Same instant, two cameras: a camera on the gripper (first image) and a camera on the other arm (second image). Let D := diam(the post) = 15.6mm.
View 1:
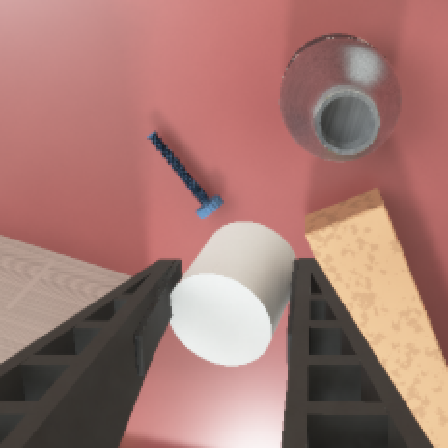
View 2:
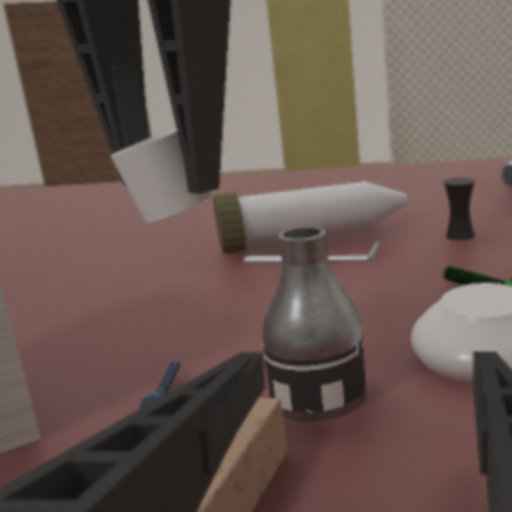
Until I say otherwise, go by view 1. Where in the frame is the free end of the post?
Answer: (347, 123)
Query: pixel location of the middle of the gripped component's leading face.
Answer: (252, 263)
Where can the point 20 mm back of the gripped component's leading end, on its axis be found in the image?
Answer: (221, 316)
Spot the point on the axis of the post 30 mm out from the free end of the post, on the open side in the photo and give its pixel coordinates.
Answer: (356, 151)
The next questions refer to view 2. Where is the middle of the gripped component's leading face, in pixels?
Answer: (180, 207)
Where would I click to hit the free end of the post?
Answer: (302, 232)
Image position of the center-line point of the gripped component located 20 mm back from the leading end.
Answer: (149, 146)
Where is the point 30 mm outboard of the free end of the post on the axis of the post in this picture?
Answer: (293, 142)
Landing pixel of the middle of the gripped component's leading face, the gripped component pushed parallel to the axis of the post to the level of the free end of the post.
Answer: (187, 249)
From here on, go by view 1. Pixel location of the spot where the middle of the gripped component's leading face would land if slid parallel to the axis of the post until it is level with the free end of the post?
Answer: (256, 242)
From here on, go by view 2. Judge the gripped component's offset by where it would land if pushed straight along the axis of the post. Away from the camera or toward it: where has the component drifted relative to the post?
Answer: Toward it
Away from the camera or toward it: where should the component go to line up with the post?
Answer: Away from it
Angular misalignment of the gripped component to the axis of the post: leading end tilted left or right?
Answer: right
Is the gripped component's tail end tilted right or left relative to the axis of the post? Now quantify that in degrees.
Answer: left, 18°
